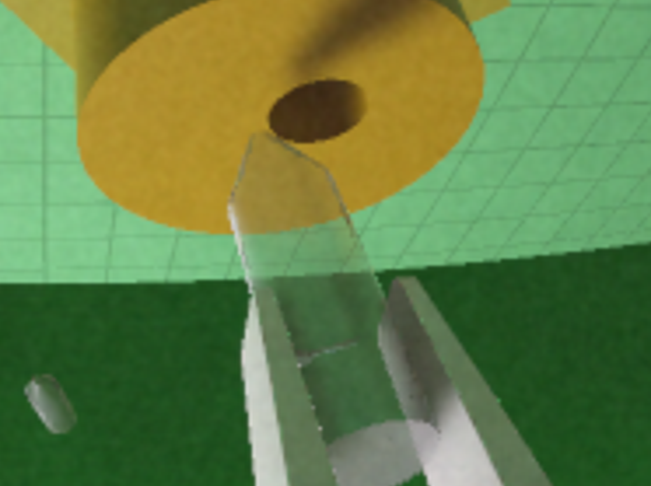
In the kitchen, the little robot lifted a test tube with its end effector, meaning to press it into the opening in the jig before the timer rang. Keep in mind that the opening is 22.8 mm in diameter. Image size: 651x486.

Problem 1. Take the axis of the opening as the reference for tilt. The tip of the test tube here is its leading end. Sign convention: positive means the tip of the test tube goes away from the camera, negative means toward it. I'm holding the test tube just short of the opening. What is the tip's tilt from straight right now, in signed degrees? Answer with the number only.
15
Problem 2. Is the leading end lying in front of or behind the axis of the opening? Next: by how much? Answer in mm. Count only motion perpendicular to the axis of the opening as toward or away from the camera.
in front, 9.0 mm
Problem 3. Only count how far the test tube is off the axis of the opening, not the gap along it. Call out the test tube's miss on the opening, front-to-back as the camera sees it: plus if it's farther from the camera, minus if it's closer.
-9.0 mm
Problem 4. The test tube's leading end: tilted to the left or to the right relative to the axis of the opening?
left
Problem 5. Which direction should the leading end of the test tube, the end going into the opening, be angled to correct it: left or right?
right
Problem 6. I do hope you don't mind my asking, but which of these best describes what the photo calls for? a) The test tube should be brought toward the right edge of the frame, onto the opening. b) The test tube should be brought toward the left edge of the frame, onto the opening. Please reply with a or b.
a
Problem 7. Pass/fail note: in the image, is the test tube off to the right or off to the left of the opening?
Off to the left
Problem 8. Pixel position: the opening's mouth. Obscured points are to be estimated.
[318, 112]
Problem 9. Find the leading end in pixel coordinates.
[260, 140]
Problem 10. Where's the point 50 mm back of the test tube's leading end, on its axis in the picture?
[325, 323]
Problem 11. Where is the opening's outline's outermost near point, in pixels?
[313, 81]
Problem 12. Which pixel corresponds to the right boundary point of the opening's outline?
[368, 100]
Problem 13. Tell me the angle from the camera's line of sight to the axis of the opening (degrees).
55°
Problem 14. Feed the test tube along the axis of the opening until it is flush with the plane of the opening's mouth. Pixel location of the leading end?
[253, 102]
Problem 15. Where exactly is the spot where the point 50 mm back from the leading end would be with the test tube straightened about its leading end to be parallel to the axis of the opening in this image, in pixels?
[300, 368]
